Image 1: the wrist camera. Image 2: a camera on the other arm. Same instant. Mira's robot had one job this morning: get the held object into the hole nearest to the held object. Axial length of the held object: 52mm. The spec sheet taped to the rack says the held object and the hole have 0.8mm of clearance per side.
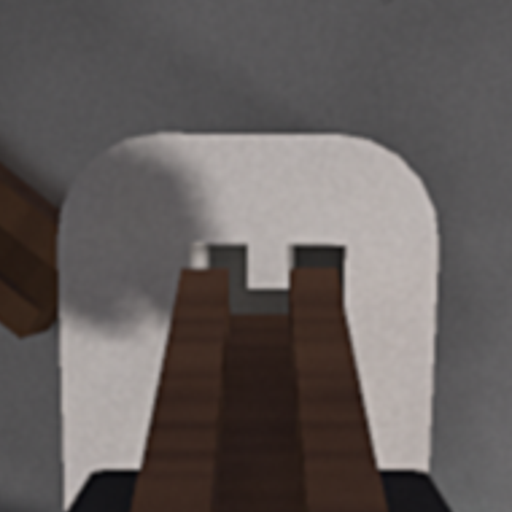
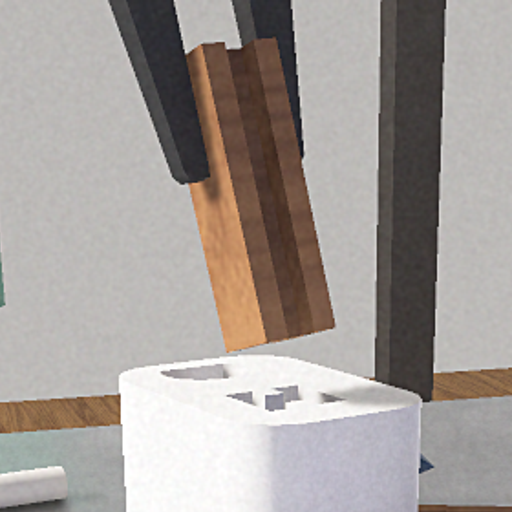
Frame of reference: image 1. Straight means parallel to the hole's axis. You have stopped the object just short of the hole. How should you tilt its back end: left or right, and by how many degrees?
Left, 4°
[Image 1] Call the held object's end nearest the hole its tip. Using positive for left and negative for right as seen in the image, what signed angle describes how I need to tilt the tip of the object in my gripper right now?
-4°
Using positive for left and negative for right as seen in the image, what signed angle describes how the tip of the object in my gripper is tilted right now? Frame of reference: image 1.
4°
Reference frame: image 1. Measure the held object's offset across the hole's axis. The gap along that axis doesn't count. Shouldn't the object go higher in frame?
Yes
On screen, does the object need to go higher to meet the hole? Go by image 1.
Yes
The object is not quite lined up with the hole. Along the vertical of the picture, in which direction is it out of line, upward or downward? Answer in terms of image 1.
Downward
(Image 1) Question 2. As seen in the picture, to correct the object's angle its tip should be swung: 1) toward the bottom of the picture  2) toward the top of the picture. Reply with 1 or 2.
1
